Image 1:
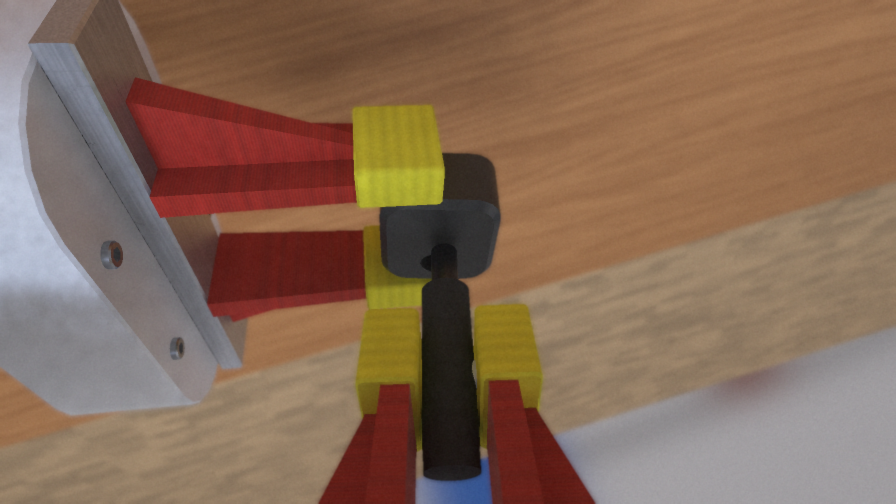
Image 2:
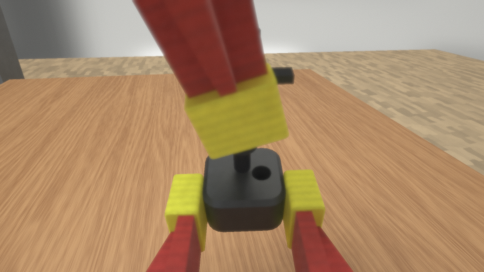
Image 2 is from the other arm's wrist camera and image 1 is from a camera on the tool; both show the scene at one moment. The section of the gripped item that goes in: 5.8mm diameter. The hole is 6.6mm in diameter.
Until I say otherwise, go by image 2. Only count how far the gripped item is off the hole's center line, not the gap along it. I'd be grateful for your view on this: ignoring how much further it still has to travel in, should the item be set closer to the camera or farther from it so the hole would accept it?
closer

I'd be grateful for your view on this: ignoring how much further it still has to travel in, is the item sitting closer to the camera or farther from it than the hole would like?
farther

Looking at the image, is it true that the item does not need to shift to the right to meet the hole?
No

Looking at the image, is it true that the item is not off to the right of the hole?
Yes
